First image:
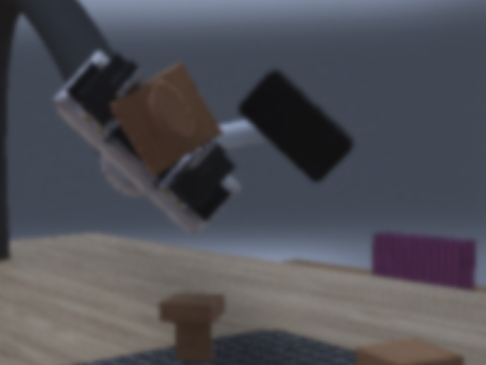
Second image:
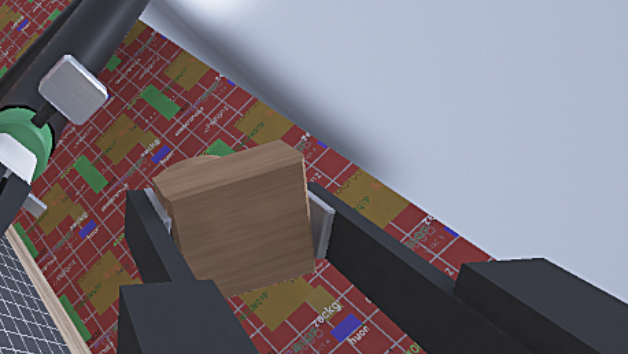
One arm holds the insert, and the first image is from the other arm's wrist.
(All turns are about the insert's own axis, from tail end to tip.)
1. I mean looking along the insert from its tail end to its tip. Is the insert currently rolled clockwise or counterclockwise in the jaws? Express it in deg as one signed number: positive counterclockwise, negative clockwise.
16
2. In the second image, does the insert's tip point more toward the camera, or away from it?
Away
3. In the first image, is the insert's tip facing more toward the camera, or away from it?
Toward
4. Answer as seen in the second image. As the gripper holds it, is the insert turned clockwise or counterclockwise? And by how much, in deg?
Counterclockwise, 16°
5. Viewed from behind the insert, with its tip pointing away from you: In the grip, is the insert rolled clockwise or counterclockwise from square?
Counterclockwise
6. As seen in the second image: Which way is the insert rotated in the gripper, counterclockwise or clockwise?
Counterclockwise
